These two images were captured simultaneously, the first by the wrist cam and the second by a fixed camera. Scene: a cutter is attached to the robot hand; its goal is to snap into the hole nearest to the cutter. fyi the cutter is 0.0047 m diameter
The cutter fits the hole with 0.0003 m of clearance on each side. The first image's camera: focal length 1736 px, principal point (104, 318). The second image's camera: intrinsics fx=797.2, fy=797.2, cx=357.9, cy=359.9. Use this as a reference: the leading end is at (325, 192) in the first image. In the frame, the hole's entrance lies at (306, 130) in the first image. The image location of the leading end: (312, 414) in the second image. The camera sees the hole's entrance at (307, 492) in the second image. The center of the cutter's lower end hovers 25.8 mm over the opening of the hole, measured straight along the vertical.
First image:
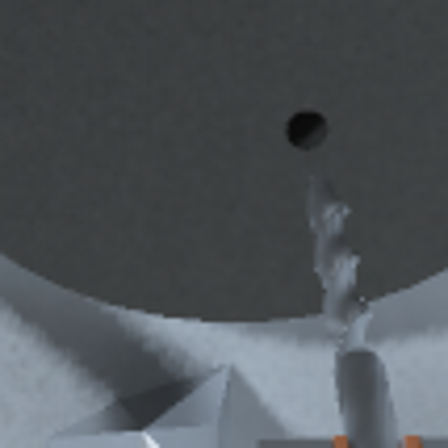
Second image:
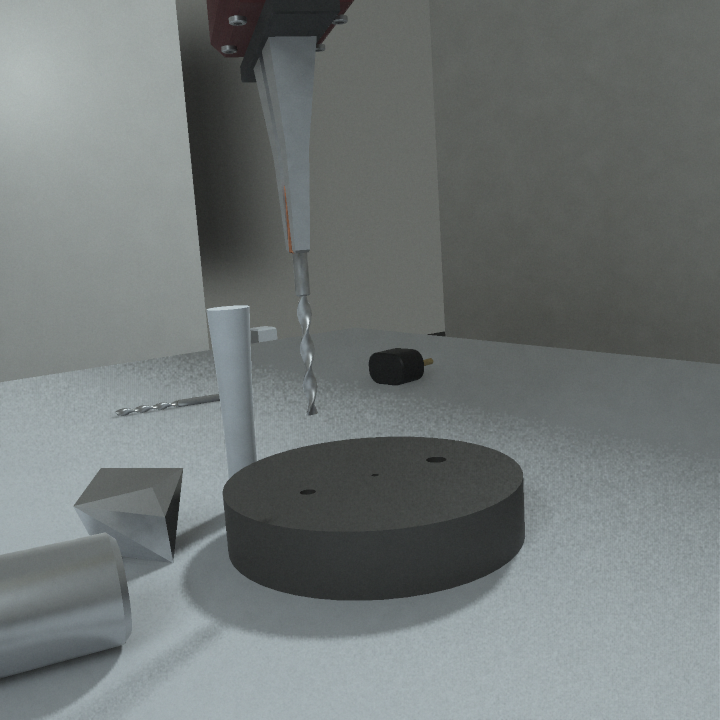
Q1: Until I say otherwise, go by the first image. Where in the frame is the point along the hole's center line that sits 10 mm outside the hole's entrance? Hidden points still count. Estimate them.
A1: (312, 162)

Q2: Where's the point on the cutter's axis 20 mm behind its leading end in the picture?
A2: (341, 275)

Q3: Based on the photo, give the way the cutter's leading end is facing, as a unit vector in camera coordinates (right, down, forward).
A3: [0.03, -0.48, 0.88]

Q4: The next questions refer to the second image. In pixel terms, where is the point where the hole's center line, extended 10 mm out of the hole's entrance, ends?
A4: (305, 462)

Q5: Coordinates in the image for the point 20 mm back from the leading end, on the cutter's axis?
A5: (307, 353)

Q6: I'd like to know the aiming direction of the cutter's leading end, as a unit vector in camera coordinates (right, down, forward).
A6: [0.07, 0.98, 0.16]

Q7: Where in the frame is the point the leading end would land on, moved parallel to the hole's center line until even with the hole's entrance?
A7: (318, 490)

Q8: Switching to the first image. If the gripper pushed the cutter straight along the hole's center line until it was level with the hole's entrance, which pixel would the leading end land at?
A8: (308, 104)

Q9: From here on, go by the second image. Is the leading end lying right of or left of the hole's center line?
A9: Right

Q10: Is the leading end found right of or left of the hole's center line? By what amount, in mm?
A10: 3.4 mm right

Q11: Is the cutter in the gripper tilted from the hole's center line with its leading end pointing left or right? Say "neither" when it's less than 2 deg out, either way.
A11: neither

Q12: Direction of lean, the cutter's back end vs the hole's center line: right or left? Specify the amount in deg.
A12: 0 deg

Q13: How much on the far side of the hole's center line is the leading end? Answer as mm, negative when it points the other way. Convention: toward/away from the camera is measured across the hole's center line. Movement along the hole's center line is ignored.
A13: 0.4

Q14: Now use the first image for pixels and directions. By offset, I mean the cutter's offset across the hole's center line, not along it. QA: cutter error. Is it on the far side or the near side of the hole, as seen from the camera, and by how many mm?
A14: Near side, 3.3 mm

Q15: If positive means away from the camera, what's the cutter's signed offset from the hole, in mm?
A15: -3.3 mm
